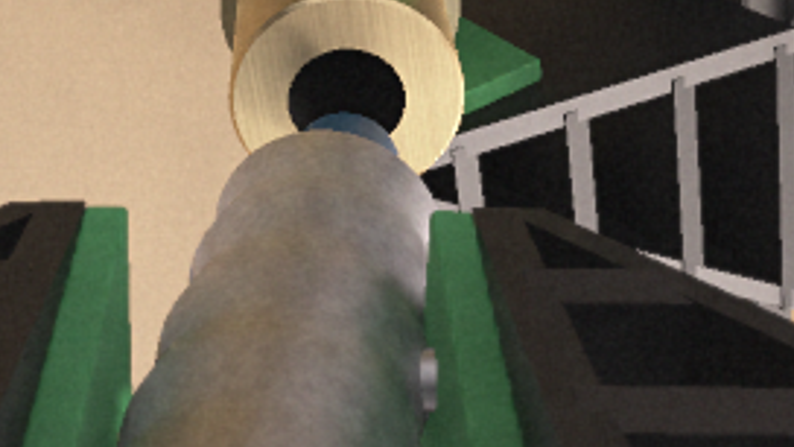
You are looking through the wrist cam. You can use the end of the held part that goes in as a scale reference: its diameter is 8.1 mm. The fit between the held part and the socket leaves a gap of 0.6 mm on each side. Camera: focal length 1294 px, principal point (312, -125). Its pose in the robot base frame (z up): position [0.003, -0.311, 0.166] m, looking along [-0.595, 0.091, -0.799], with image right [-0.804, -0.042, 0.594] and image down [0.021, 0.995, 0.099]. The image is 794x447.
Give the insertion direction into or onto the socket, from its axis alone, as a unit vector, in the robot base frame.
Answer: [-0.55, -0.26, -0.79]

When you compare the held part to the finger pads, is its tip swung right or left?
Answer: Right

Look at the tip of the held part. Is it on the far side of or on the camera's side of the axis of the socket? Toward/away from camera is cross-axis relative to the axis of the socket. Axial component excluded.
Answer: Far side

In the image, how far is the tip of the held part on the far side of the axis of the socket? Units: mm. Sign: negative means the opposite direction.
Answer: 3

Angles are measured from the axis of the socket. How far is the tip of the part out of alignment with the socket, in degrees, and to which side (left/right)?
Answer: 8 degrees, right

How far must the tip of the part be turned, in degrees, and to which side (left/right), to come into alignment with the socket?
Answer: 8 degrees, left

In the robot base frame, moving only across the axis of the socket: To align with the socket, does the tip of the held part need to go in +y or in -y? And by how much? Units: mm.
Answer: -y, 3 mm

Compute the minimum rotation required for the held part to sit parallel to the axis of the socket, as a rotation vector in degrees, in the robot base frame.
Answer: [-4, -8, 6]

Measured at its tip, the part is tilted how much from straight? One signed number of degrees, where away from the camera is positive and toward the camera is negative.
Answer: +8°

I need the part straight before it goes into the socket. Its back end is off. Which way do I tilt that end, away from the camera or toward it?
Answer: Away from the camera.

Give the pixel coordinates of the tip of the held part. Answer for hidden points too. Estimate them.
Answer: (348, 153)

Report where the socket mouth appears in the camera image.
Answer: (346, 101)

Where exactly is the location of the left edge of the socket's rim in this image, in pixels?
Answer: (287, 105)

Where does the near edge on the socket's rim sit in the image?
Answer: (343, 48)

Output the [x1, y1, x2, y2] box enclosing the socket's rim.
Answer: [287, 48, 405, 152]

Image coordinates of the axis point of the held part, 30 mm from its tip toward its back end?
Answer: (288, 394)

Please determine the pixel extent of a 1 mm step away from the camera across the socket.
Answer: 11.2

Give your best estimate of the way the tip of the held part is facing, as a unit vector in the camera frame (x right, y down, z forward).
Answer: [0.14, -0.23, 0.96]

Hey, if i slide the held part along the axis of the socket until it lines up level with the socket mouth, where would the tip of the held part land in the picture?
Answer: (347, 133)
